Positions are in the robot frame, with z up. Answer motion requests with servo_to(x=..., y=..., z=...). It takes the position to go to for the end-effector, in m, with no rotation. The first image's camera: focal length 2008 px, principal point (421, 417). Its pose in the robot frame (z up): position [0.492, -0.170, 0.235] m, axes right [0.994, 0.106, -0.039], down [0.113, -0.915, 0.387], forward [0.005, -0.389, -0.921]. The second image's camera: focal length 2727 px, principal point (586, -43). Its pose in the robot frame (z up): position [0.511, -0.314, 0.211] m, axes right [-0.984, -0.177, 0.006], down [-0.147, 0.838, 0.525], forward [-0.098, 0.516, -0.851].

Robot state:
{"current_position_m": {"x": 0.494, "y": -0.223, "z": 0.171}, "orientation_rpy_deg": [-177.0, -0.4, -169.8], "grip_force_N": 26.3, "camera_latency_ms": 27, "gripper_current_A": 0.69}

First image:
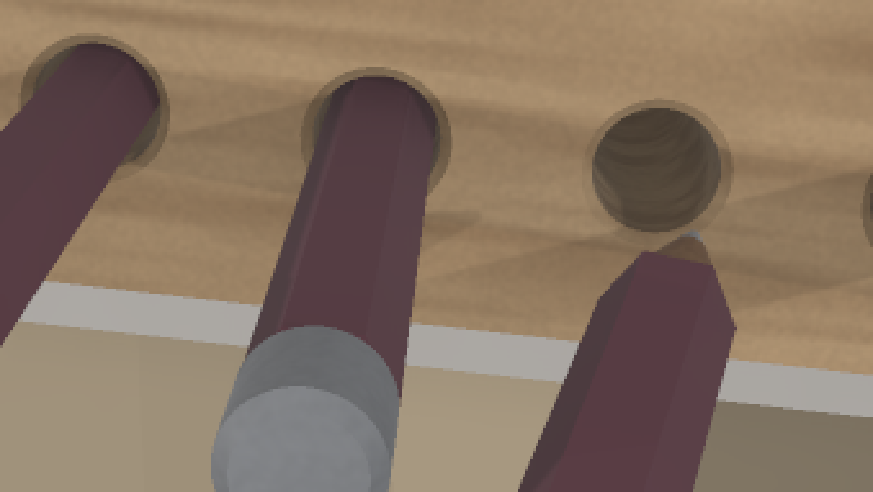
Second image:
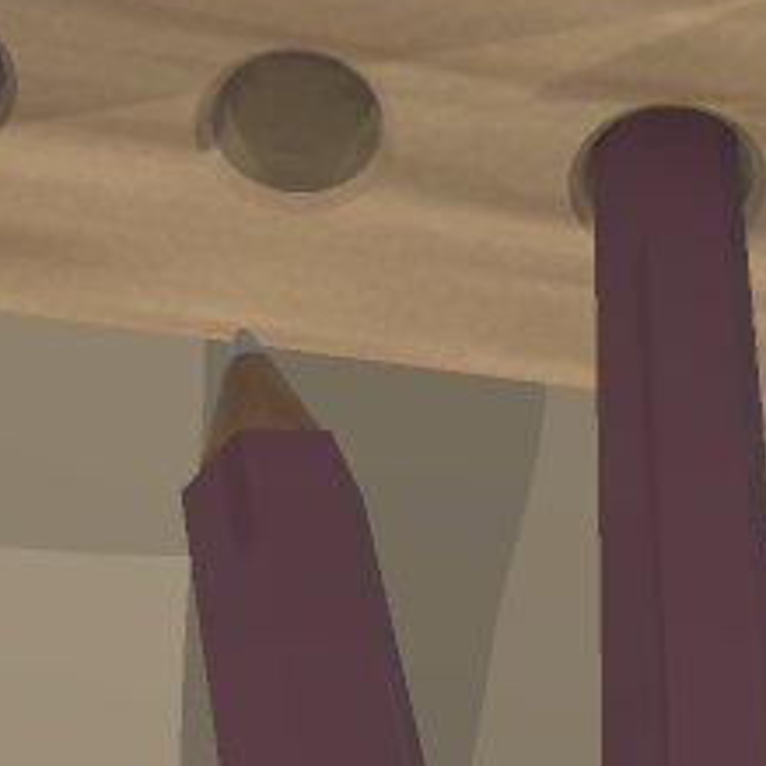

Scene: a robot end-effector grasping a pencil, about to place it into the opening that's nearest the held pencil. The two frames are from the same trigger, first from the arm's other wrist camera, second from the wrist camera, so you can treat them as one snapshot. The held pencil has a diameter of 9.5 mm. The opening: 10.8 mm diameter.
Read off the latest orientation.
[-177.0, -0.4, -169.8]

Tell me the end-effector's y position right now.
-0.223
